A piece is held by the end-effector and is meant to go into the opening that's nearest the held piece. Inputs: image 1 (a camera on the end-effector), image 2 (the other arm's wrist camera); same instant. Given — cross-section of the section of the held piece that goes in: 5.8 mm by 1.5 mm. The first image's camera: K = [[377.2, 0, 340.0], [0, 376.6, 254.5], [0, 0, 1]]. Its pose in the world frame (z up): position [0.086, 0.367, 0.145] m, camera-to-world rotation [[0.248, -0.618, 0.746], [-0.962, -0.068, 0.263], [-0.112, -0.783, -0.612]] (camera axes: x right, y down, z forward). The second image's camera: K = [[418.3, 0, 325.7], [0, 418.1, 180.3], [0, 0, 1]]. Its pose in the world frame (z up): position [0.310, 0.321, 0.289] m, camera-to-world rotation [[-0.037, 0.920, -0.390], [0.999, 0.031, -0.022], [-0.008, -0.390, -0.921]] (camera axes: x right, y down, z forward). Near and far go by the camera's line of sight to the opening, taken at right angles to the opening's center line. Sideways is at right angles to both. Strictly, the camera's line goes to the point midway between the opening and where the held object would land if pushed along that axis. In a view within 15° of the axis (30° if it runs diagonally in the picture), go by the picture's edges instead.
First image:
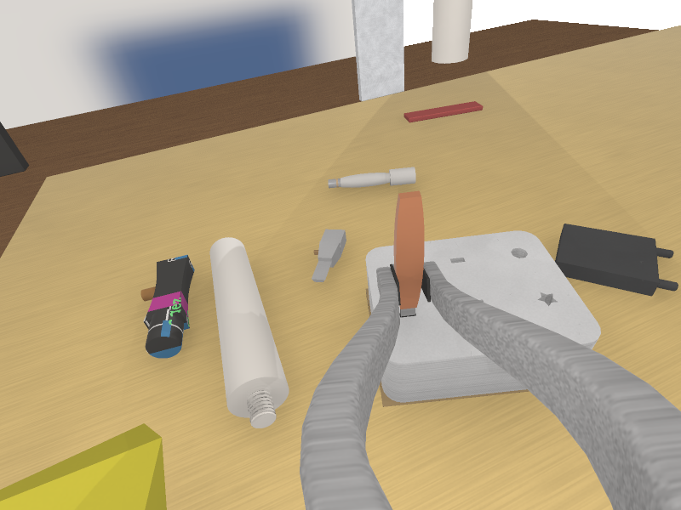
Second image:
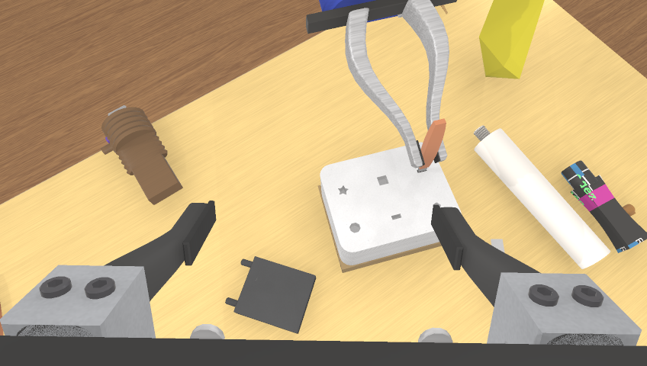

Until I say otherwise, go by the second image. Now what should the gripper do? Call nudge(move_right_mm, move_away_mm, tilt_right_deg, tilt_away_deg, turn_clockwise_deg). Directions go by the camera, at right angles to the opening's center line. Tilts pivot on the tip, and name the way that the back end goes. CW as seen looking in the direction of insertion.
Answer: nudge(0.0, 0.0, 0, 0, 0)
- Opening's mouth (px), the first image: (407, 314)
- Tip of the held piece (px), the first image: (407, 314)
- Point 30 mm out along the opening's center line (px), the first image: (408, 260)
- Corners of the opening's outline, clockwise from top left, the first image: (399, 313), (414, 311), (415, 315), (400, 317)
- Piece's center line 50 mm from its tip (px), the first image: (409, 212)
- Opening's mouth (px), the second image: (421, 170)
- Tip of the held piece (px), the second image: (421, 170)
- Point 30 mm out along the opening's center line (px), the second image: (430, 147)
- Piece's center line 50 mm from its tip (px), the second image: (437, 128)
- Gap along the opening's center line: 0.2 mm
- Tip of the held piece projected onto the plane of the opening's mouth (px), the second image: (421, 170)
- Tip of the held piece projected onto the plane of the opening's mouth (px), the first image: (407, 314)
